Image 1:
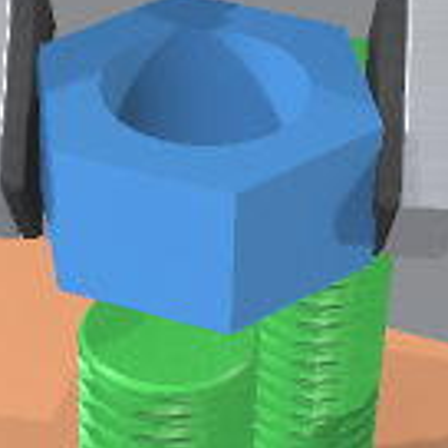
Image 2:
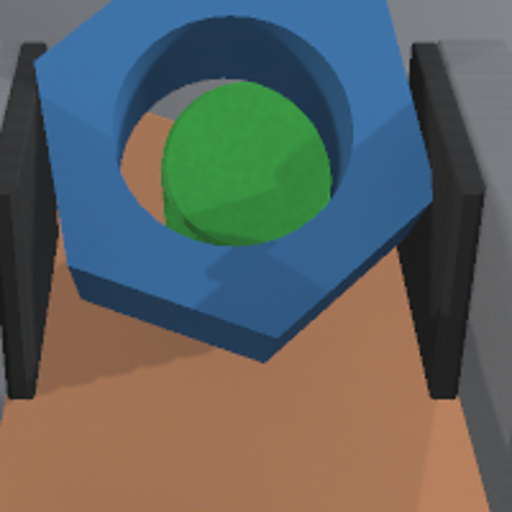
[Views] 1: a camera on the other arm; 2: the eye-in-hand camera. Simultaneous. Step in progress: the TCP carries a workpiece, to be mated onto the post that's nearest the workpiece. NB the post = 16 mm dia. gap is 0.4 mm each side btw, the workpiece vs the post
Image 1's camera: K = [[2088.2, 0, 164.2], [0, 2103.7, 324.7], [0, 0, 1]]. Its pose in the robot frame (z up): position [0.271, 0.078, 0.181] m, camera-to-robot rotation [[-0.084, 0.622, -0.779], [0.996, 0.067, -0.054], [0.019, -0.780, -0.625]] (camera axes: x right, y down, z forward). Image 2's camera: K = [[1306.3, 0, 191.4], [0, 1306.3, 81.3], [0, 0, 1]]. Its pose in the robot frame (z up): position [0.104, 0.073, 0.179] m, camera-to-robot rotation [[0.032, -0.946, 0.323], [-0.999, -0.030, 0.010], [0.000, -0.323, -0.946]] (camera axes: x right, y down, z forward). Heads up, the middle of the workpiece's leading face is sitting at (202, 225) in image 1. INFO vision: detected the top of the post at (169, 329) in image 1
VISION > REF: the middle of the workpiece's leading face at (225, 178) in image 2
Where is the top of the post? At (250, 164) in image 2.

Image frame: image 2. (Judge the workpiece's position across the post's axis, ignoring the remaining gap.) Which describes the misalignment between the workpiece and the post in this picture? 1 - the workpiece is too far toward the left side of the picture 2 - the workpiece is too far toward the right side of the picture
1
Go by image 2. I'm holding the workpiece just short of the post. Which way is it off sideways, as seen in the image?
Left.
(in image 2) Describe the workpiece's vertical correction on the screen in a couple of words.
Move it up
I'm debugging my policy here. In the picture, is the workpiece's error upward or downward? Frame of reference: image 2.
Downward
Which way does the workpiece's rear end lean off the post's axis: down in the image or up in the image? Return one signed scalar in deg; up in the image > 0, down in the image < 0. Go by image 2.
0.4
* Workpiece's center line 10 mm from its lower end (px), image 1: (204, 124)
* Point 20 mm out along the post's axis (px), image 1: (174, 129)
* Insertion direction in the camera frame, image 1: [-0.02, 0.78, 0.63]
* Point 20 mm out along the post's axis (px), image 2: (262, 90)
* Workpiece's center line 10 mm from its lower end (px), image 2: (230, 142)
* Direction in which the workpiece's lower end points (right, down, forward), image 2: [-0.01, 0.33, 0.94]
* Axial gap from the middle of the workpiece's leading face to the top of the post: 8.4 mm
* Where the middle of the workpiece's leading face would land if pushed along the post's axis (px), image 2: (223, 203)
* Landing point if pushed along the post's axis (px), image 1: (199, 305)
